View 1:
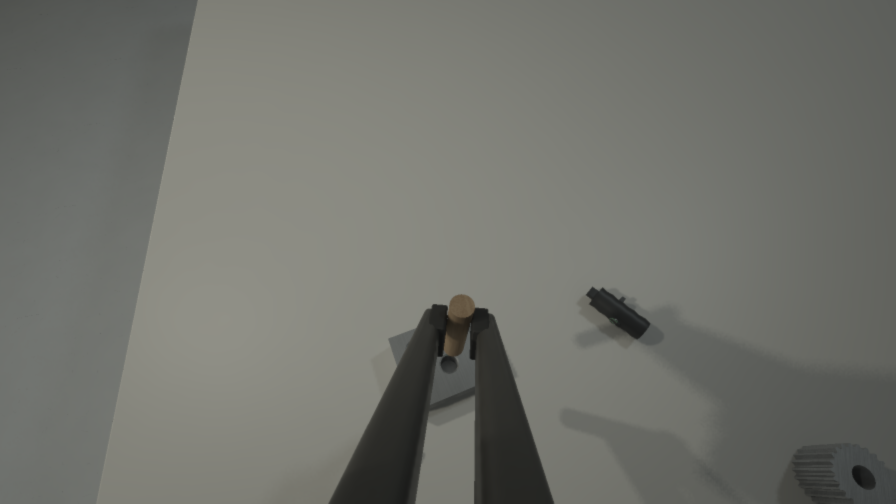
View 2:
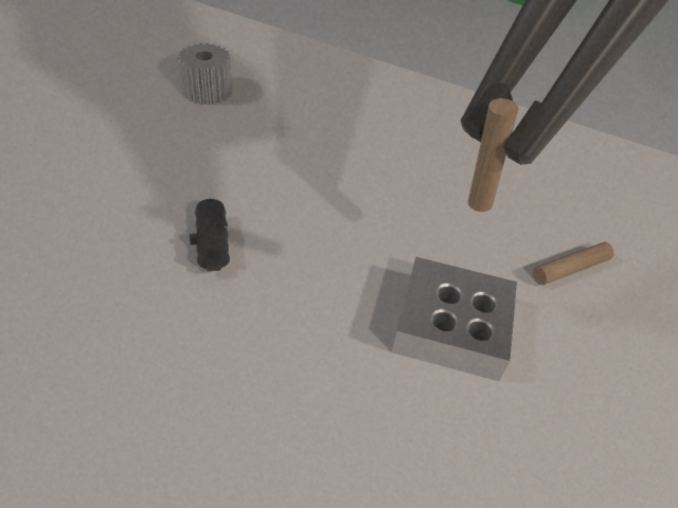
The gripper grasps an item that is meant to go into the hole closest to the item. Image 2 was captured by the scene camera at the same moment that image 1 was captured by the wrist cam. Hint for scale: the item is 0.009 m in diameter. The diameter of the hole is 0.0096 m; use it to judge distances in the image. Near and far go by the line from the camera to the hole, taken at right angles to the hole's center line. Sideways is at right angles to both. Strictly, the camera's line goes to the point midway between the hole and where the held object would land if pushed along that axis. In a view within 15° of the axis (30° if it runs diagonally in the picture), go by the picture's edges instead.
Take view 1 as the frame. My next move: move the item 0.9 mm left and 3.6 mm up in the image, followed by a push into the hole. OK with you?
Not yet. Swing the item's rear end 2° left and 4° down in the image, pivoting on its tip. Then make that move, and push it straight in.
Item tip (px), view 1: (453, 346)
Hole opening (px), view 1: (449, 363)
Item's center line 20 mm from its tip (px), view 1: (457, 329)
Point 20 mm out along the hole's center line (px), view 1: (449, 354)
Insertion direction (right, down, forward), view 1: [-0.02, 0.48, 0.88]
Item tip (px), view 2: (480, 203)
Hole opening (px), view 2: (449, 293)
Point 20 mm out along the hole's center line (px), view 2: (460, 261)
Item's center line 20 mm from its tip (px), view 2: (490, 160)
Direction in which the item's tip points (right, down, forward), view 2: [0.00, 0.66, 0.76]
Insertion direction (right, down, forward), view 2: [-0.08, 0.68, 0.73]
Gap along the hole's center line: 47.9 mm
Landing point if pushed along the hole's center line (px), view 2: (451, 287)
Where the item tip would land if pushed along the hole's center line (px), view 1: (450, 370)
